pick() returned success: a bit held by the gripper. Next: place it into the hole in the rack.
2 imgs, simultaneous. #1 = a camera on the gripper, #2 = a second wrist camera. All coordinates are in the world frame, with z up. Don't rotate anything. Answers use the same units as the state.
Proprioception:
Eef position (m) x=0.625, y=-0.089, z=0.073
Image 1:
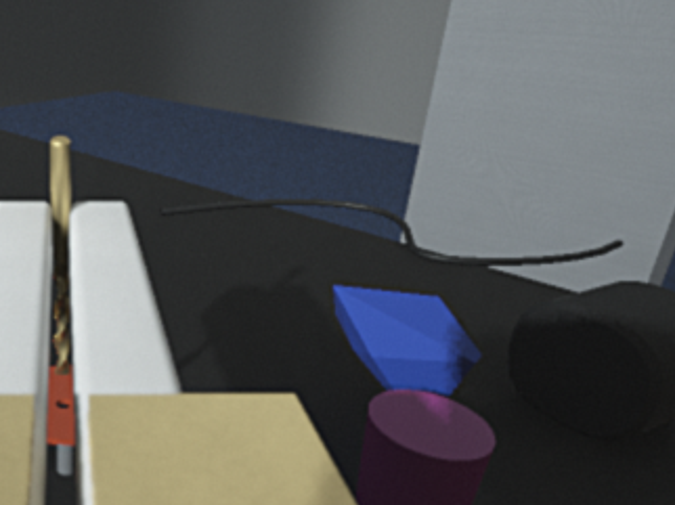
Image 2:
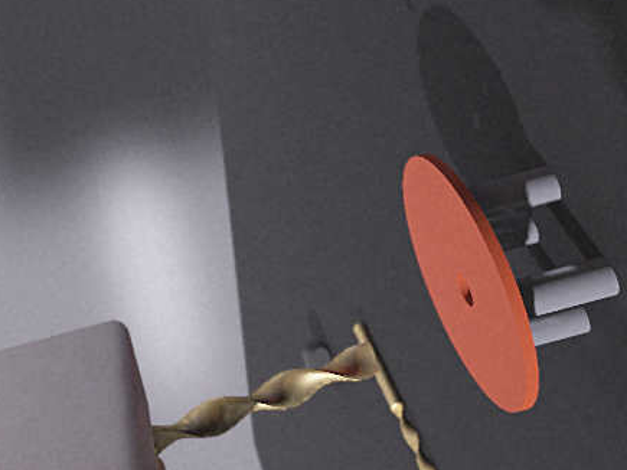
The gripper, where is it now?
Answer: x=0.625, y=-0.089, z=0.073

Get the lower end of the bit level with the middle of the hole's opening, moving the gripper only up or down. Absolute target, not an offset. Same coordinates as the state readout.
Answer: x=0.625, y=-0.089, z=0.055
